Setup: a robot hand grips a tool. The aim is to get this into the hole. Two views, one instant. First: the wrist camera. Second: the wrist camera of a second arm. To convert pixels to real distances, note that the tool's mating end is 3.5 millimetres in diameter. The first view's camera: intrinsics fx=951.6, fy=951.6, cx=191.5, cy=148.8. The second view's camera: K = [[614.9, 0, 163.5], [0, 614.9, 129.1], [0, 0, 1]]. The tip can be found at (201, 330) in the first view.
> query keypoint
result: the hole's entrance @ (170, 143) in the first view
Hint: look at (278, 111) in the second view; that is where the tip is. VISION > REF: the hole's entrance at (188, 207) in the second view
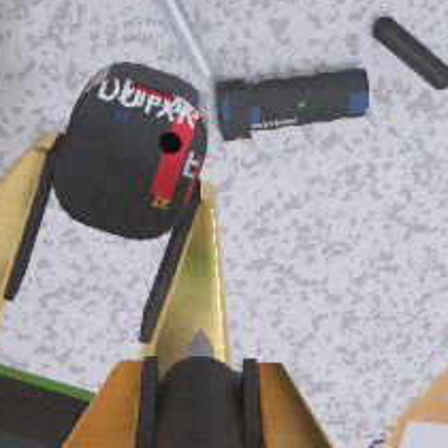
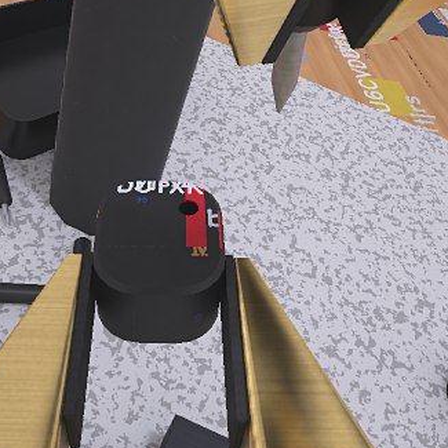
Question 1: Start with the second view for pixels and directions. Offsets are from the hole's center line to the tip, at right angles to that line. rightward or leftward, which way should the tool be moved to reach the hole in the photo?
leftward

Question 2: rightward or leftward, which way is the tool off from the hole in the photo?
rightward

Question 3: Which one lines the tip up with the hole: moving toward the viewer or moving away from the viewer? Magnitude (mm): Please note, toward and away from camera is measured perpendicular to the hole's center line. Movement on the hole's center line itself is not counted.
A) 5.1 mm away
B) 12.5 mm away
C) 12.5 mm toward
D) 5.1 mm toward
B

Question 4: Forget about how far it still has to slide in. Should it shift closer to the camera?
No

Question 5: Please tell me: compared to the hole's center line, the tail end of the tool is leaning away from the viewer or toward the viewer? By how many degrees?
0°
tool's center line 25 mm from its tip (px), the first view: (199, 433)
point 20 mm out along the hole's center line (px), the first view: (165, 179)
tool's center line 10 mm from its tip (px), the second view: (289, 50)
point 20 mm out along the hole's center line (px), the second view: (193, 127)
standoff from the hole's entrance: 35.1 mm
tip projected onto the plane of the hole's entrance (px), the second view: (250, 269)
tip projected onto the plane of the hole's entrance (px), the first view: (202, 237)
